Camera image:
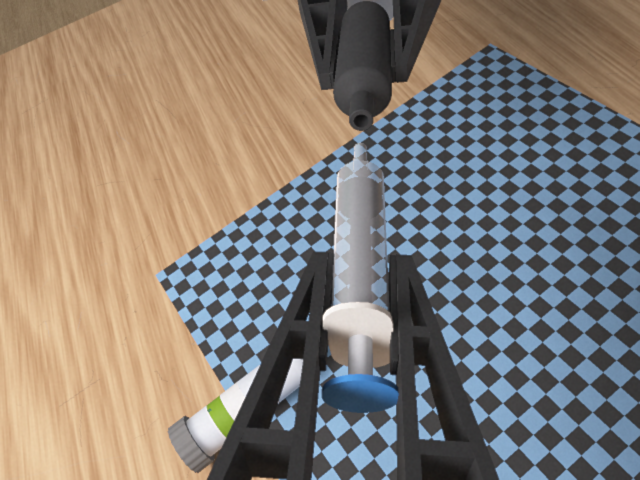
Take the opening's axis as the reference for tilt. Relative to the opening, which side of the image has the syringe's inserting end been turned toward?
Left

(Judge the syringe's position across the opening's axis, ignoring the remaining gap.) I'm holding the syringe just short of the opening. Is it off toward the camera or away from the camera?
It's off away from the camera.

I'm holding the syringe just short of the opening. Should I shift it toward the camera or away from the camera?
I should shift it toward the camera.

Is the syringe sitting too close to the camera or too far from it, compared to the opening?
Too far

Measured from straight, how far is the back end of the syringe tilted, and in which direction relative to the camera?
4°, away from the camera
